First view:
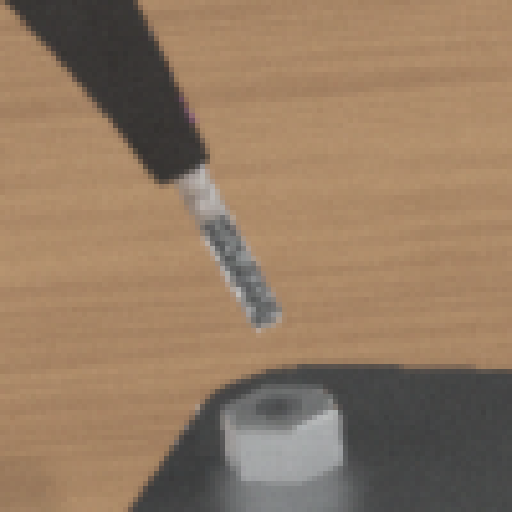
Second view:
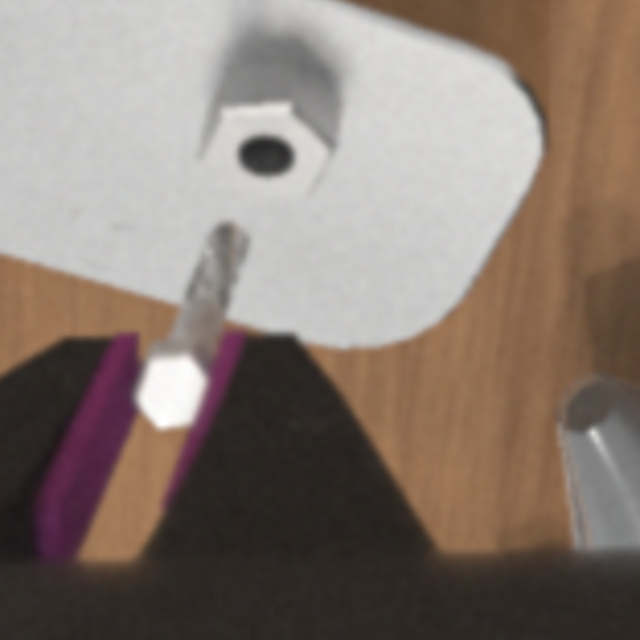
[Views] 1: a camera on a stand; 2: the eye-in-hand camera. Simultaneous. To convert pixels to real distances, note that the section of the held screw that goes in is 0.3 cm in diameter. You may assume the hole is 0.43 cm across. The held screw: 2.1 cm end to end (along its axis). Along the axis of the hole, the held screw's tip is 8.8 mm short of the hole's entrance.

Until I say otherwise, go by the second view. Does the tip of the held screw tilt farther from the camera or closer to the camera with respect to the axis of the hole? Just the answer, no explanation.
farther
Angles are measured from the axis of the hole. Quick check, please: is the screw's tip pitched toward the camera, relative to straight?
No
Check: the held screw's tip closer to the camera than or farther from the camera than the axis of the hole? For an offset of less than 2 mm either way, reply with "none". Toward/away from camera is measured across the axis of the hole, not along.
none
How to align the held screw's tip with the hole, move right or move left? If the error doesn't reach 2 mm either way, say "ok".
ok
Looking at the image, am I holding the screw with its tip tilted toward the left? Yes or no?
No
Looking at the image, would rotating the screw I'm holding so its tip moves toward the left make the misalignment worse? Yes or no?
No
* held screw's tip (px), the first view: (267, 319)
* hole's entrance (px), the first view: (279, 406)
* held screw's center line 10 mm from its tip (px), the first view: (215, 223)
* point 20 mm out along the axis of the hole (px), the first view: (258, 191)
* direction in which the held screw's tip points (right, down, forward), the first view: [0.38, 0.80, 0.47]
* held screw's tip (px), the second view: (228, 240)
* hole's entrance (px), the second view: (266, 156)
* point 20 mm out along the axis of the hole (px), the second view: (227, 373)
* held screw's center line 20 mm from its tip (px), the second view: (176, 386)
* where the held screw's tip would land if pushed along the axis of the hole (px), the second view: (245, 151)
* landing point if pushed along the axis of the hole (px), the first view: (277, 413)
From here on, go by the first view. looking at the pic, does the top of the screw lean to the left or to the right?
left
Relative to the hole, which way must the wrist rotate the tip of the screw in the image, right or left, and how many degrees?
Left, 21 degrees
